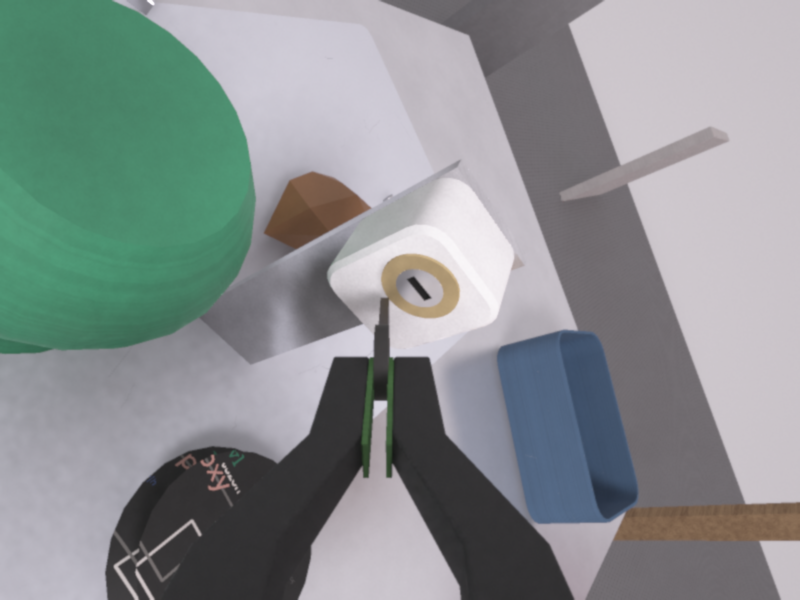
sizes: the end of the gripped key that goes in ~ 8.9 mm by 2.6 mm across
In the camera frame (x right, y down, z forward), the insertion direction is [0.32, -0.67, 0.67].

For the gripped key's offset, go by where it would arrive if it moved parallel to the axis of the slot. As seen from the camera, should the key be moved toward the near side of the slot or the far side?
near
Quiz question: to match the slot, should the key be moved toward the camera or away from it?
Toward it
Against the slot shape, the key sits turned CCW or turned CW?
CW
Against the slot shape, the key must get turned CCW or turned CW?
CCW
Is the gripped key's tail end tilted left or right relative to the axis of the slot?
Right
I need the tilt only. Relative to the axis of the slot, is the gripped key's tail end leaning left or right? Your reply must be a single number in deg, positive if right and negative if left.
12.1
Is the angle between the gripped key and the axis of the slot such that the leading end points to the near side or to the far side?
Far side
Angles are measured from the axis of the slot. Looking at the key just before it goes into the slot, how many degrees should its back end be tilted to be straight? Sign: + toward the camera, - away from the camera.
-21.1°
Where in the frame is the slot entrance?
(419,288)
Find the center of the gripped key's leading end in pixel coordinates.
(385,305)
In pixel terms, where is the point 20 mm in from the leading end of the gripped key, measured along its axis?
(383,340)
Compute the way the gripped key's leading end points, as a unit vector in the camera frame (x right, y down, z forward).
[0.00, -0.49, 0.87]
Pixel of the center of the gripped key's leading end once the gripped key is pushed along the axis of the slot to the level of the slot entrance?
(387,301)
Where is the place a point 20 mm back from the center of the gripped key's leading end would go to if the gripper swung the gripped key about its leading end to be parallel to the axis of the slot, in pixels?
(361,351)
